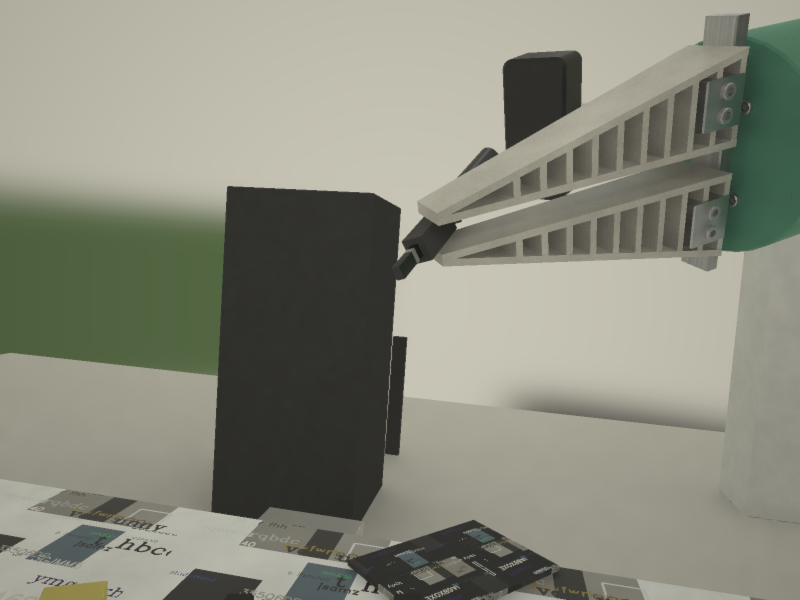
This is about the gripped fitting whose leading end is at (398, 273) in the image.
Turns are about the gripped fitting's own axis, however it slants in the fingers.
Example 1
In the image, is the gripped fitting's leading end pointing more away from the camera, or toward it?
Toward
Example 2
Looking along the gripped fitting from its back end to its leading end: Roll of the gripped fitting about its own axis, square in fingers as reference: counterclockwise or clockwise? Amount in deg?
18 deg clockwise
